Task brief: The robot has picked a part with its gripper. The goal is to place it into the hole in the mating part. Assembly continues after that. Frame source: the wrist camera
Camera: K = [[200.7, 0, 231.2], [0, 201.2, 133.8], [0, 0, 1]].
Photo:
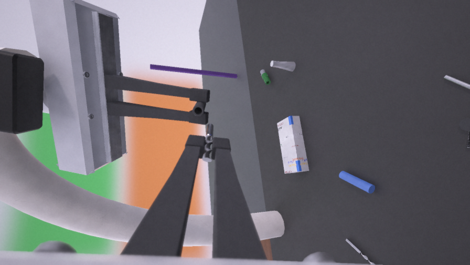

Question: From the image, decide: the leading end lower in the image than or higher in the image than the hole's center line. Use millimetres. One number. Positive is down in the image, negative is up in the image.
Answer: 11
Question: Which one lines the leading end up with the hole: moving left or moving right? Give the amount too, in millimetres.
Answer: Left, 9 mm
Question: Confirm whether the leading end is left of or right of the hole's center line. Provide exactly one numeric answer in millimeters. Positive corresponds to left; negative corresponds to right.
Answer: -9
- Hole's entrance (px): (198, 110)
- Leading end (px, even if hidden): (210, 126)
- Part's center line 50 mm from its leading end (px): (207, 152)
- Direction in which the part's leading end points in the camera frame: [-0.07, -0.31, 0.95]
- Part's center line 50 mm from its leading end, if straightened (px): (207, 152)
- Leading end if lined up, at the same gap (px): (197, 111)
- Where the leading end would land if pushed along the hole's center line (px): (210, 125)
